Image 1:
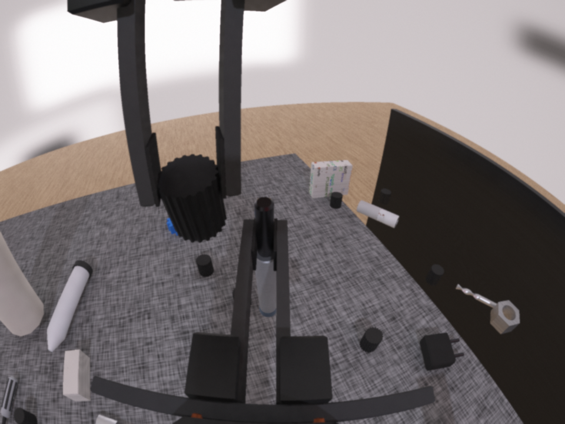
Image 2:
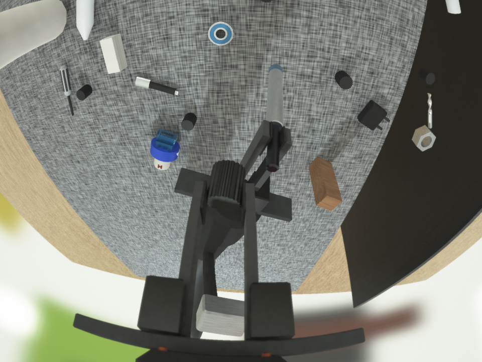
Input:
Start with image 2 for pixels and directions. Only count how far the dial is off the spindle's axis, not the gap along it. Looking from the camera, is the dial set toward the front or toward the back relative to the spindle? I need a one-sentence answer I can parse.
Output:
It is set toward the back.
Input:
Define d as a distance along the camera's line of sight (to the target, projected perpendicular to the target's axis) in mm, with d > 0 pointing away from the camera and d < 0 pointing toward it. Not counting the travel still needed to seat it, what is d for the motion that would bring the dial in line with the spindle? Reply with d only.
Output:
-3.5
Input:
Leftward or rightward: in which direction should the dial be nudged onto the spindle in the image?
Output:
Rightward
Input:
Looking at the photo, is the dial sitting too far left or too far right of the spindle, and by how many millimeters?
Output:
Too far left, 25.0 mm
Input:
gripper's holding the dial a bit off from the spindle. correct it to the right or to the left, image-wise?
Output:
to the right
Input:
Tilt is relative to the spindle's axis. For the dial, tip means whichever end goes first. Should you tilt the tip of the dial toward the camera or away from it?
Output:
away
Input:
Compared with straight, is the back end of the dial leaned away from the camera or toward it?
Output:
Away from the camera
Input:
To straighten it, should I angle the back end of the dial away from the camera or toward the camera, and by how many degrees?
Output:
Toward the camera, 2.1 degrees
